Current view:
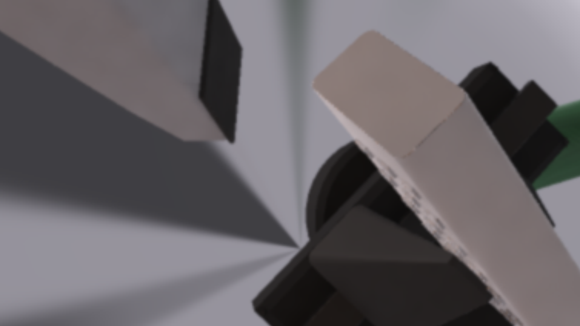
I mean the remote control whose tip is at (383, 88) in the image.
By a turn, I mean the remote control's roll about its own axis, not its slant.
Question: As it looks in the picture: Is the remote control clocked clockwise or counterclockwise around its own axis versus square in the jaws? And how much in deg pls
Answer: 4° clockwise
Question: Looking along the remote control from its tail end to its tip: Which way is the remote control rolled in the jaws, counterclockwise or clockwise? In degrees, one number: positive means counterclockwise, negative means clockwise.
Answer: 4
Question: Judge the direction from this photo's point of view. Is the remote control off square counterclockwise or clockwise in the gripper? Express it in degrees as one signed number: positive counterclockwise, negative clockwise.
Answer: -4
